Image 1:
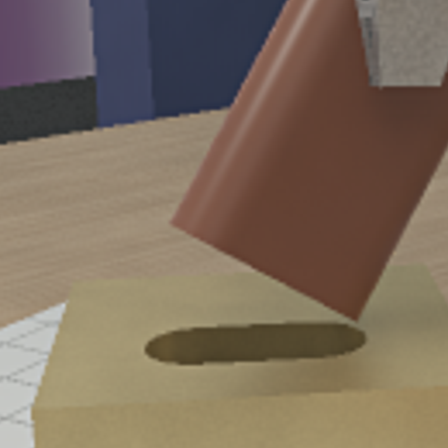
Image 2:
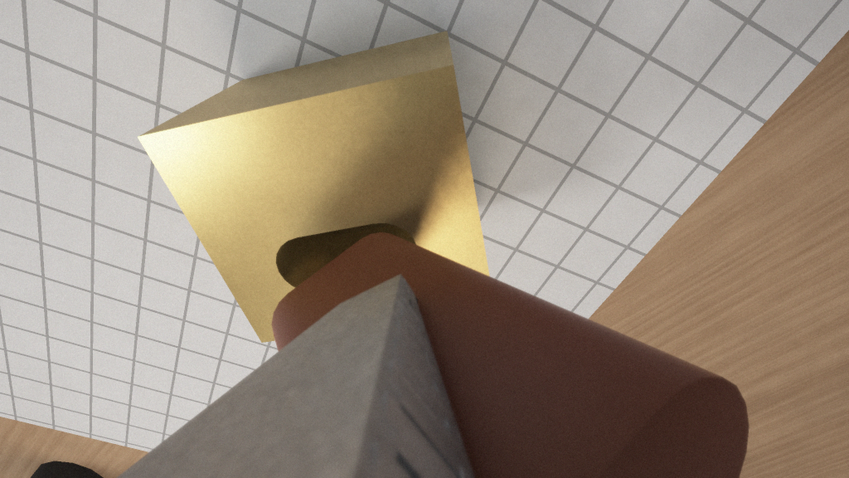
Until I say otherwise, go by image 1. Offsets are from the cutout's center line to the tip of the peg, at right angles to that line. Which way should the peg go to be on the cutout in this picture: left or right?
left

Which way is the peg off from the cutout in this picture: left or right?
right

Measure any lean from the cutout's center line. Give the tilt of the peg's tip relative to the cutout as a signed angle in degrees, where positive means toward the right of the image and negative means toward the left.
-30.1°

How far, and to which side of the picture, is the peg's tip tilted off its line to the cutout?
30.1° to the left

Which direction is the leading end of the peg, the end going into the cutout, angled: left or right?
left

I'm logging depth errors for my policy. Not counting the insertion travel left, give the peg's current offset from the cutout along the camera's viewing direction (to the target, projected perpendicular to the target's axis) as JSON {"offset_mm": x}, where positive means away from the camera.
{"offset_mm": -1.2}

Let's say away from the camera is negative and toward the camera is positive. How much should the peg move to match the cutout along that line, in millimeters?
-1.2 mm

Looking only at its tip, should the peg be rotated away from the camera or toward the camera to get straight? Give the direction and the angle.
Away from the camera, 16.6°
